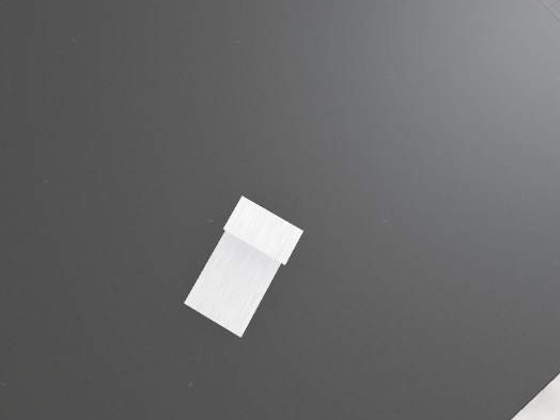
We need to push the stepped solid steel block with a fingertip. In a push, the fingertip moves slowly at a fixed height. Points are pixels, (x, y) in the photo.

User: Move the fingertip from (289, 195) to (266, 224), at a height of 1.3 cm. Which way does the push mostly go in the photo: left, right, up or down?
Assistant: down

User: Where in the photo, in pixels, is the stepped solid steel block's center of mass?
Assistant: (250, 250)

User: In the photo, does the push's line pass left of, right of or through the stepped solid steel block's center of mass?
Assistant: Through it

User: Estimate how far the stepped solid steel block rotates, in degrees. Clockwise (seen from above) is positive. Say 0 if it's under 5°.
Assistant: 0
